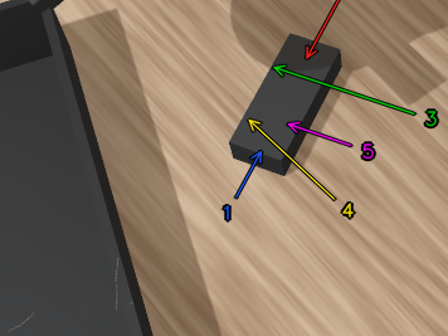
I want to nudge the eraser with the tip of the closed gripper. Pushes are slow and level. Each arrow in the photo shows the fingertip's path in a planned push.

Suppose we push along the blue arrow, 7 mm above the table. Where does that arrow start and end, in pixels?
From (236, 197) to (260, 151)

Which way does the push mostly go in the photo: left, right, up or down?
up

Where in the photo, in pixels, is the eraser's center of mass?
(287, 103)

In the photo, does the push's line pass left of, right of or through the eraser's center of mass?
Through it

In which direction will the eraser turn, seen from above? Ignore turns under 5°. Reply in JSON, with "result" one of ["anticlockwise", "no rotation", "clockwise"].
{"result": "no rotation"}
